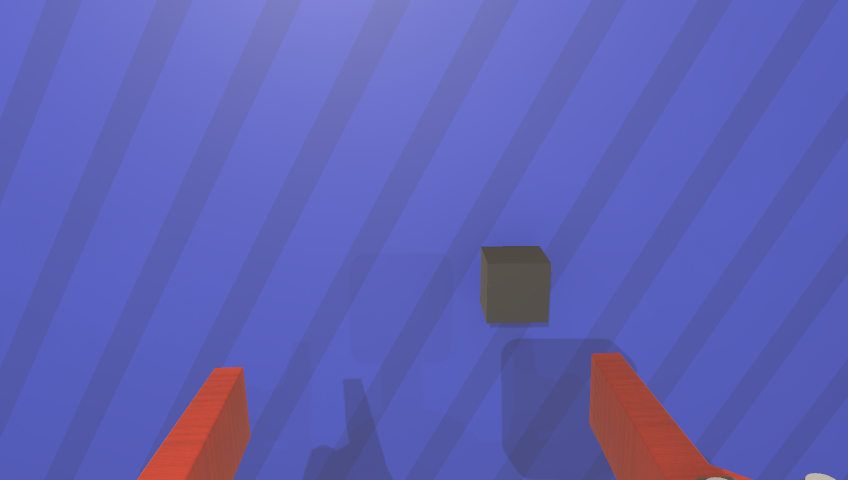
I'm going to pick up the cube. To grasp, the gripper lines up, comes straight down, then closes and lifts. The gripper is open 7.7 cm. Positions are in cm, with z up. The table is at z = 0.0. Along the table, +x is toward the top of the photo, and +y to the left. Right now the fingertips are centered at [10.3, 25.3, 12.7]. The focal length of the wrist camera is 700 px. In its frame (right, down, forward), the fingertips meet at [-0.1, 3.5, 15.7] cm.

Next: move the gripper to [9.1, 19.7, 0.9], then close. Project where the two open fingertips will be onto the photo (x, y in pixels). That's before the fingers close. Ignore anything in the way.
[460, 281] and [655, 274]

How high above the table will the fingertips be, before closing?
0.9 cm

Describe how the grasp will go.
It's held firmly, and lifts cleanly.

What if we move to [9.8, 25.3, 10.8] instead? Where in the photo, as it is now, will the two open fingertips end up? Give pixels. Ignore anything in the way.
[264, 381] and [570, 370]

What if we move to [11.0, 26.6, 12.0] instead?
[195, 359] and [530, 347]
